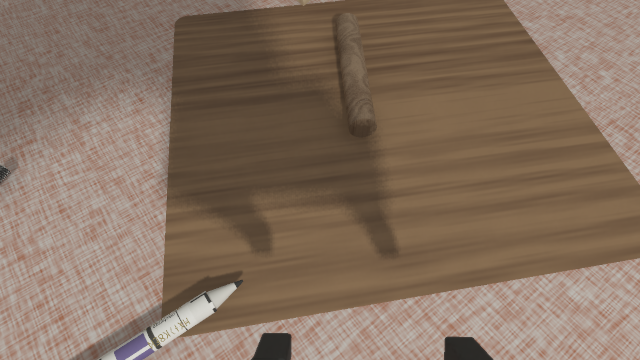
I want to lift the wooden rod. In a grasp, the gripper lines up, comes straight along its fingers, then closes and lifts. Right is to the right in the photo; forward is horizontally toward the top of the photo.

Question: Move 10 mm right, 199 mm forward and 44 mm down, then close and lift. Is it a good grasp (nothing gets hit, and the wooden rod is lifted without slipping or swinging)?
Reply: Yes.
